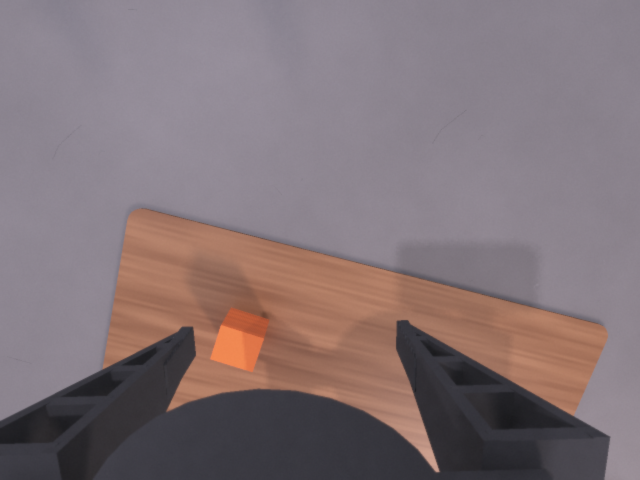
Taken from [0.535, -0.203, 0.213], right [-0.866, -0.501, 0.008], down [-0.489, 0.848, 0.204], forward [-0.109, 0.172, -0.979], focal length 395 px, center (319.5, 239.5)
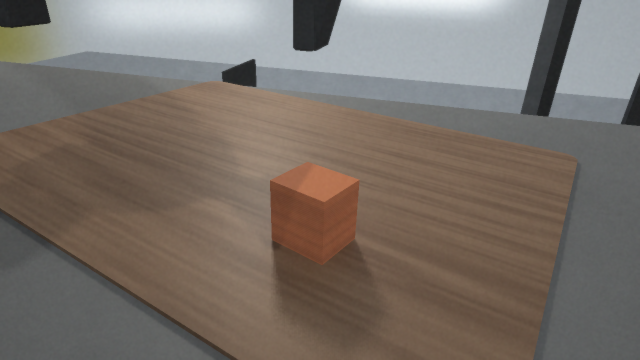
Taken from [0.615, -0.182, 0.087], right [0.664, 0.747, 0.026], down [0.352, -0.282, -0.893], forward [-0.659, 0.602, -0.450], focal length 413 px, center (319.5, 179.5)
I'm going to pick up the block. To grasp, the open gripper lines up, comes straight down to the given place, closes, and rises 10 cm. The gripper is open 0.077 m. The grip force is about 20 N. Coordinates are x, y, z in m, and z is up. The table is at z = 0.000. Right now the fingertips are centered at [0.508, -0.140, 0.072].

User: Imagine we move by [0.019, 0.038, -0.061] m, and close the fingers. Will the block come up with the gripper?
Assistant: Yes.

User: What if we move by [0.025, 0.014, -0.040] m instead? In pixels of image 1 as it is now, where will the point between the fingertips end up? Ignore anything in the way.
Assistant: [240, 299]

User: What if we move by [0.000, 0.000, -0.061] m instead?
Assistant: [301, 287]
